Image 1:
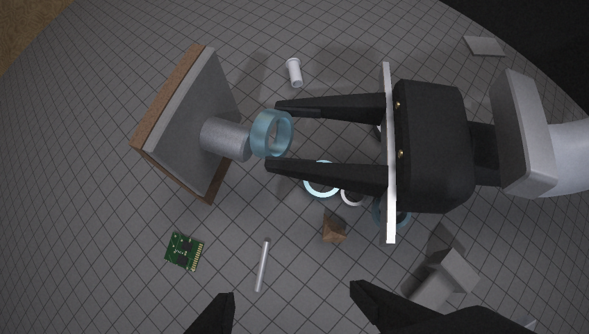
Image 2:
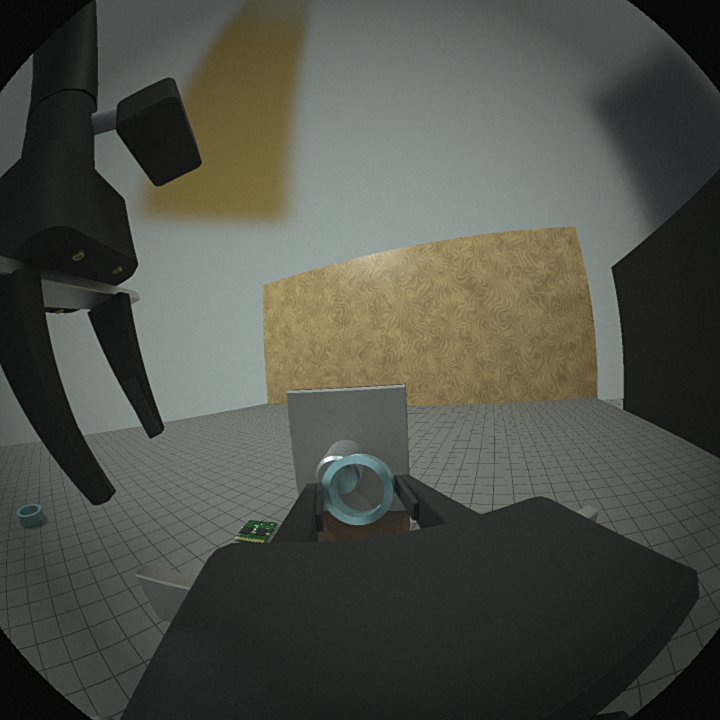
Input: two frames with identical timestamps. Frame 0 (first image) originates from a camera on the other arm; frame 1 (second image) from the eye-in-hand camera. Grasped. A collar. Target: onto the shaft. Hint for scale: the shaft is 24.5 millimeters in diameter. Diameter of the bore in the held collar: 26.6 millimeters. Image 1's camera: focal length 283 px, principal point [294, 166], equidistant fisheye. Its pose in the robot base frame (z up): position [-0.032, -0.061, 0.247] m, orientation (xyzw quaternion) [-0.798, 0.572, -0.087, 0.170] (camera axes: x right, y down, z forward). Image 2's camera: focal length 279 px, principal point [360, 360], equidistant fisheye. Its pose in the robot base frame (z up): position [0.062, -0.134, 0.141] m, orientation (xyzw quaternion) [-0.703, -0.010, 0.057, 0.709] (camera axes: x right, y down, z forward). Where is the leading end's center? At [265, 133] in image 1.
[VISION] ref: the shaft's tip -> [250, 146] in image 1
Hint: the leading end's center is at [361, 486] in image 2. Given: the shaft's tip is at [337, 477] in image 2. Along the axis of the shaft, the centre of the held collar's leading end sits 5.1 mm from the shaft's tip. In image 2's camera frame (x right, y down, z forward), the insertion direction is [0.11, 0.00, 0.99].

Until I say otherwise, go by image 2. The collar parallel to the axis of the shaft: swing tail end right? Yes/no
yes

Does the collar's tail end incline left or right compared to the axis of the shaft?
left

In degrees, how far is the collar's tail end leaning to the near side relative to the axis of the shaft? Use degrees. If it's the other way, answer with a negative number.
13

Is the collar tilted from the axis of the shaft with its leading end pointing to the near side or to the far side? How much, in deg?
13° to the far side
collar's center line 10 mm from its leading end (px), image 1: [277, 136]
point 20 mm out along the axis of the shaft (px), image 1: [277, 154]
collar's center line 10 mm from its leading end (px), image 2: [357, 490]
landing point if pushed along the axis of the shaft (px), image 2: [362, 482]
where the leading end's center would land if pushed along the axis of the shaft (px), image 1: [258, 131]
